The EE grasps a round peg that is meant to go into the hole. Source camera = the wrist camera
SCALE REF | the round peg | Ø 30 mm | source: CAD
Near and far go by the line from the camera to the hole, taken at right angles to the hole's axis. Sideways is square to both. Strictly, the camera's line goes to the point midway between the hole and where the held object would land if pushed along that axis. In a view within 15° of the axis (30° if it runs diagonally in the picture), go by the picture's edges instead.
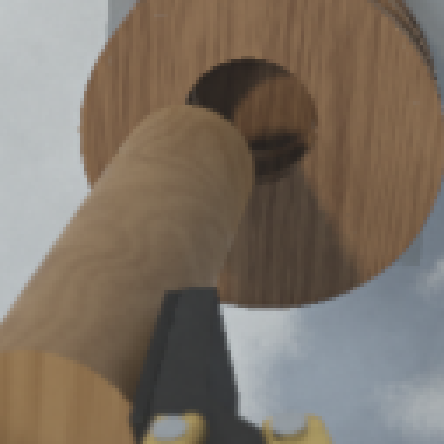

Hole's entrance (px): [249, 123]
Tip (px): [188, 168]
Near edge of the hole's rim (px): [270, 61]
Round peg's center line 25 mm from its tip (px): [163, 215]
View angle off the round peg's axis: 26 degrees
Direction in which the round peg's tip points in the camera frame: [-0.02, -0.32, 0.95]
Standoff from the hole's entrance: 26.5 mm
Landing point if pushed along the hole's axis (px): [204, 125]
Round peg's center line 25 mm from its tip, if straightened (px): [170, 217]

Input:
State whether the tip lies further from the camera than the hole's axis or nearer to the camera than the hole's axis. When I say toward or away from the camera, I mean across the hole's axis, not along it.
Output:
Further

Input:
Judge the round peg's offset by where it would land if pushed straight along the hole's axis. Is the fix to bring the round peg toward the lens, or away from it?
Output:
Toward the lens, 4.3 mm.

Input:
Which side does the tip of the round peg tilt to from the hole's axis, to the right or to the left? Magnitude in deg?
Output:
4 degrees right

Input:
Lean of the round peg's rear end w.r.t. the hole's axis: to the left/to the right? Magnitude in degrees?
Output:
4 degrees left
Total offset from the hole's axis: 11.4 mm
